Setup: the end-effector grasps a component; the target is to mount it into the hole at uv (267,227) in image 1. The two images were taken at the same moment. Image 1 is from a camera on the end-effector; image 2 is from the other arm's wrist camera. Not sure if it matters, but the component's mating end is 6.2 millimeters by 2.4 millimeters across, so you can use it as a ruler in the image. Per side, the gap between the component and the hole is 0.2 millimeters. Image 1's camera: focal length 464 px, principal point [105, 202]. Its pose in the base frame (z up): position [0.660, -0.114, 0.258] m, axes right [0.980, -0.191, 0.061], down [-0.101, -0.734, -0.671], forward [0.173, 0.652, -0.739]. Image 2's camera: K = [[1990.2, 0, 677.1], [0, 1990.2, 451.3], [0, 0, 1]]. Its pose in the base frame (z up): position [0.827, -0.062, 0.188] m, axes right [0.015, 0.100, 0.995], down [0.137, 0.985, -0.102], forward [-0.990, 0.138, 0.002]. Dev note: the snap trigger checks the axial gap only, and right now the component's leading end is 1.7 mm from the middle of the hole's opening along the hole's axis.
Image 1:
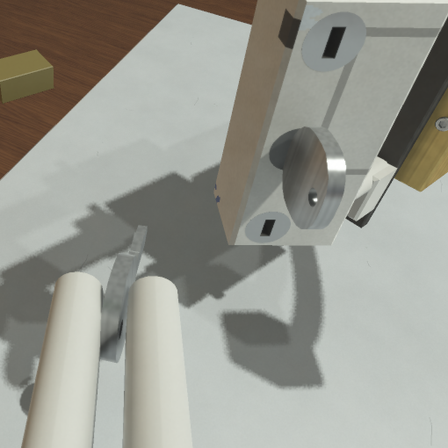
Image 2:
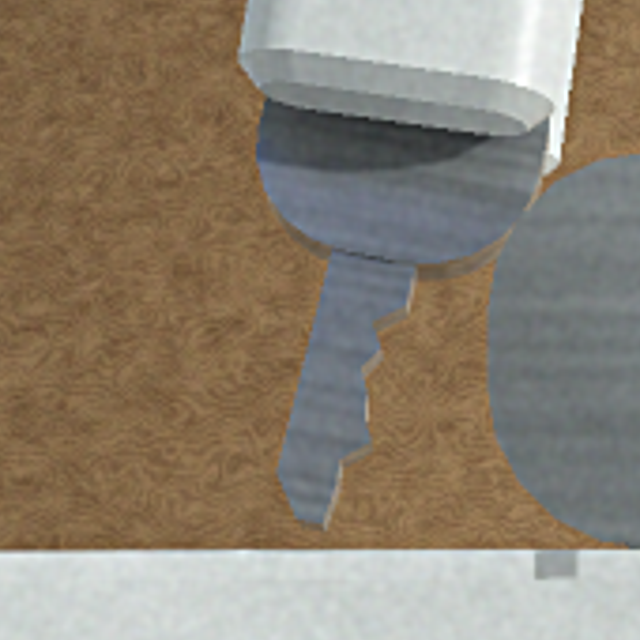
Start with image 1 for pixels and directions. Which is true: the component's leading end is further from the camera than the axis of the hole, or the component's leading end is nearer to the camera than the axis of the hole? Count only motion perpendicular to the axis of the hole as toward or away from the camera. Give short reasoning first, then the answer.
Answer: Image 1: tip at [142, 228], hole at [267, 227]
Image 2: tip at [311, 525], hole at [193, 551]
Let g be the gap along the axis, d the offset away from image 1's camera, and s the offset to the right in image 1
s ≈ -32.2 mm
In image 1 it looks -10.0 mm out along the axis: 0.75 g + 0.65 d + 0.11 s = -10.0
In image 2 it looks 8.0 mm across the axis (right is positive): -0.99 d + 0.12 s = 8.0
Solving: g = 1.8 mm, d = -12.0 mm
=> nearer

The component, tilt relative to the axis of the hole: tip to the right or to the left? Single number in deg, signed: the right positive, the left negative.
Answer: 10

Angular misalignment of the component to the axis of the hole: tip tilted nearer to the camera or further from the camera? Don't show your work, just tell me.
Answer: further
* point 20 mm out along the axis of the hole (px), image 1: [290, 286]
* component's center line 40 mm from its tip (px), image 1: [108, 340]
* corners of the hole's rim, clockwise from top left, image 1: [265, 219], [275, 219], [269, 236], [259, 235]
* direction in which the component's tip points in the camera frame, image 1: [0.23, -0.50, 0.84]
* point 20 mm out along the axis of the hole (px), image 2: [196, 173]
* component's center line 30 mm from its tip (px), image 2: [404, 143]
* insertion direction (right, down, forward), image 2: [0.00, 1.00, -0.05]
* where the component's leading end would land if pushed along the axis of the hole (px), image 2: [311, 549]
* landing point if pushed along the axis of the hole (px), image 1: [142, 224]
